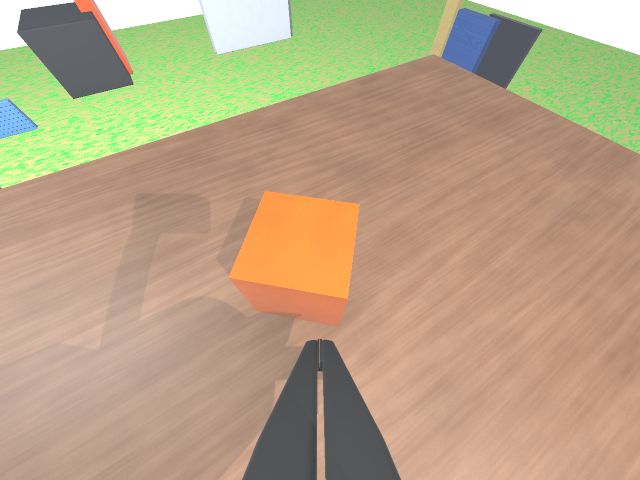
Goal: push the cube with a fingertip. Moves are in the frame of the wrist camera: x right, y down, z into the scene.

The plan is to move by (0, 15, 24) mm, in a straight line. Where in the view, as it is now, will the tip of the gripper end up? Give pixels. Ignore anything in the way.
(319, 351)

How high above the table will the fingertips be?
19 mm

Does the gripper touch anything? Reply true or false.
false
